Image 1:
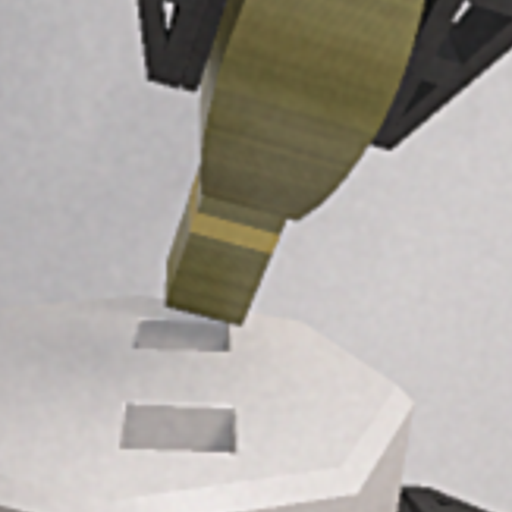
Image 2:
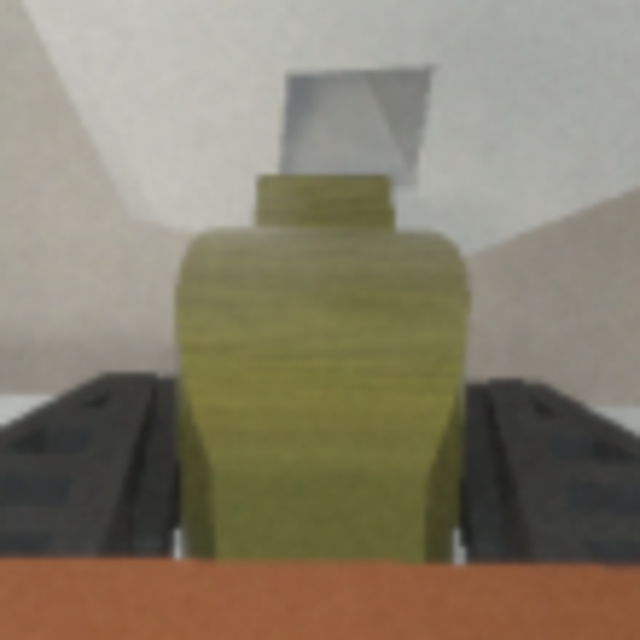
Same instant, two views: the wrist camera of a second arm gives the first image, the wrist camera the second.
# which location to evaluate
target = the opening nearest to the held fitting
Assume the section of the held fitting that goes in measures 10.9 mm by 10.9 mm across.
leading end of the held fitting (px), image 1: (202, 295)
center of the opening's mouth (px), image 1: (182, 333)
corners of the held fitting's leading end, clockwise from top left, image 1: (167, 265), (237, 284), (239, 326), (165, 307)
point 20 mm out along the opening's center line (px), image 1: (189, 176)
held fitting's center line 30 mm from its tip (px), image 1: (282, 84)
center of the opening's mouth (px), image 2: (355, 133)
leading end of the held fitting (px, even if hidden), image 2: (323, 234)
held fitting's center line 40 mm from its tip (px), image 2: (320, 479)
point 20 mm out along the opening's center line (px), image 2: (422, 292)
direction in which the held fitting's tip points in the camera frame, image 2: [-0.01, -0.47, 0.88]
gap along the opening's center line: 2.8 mm
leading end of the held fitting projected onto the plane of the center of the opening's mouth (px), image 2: (315, 213)
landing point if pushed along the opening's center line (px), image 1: (201, 315)
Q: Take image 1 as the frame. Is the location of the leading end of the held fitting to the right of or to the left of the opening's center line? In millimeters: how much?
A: right, 2.5 mm
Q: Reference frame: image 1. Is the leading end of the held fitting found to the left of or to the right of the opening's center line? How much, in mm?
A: right, 2.5 mm
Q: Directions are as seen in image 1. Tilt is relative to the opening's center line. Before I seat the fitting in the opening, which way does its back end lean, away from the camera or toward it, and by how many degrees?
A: Toward the camera, by 15.6 degrees.
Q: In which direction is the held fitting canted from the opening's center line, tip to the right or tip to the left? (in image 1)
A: left
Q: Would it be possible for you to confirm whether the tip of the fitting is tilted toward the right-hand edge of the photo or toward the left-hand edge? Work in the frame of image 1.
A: It is tilted toward the left-hand edge.
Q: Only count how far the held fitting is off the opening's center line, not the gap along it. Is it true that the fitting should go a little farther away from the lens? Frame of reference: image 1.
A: No
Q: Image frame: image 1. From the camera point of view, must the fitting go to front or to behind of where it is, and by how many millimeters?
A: To front, 7.9 mm
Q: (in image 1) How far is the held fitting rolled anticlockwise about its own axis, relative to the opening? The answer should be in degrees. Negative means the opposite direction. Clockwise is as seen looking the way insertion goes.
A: 2.7
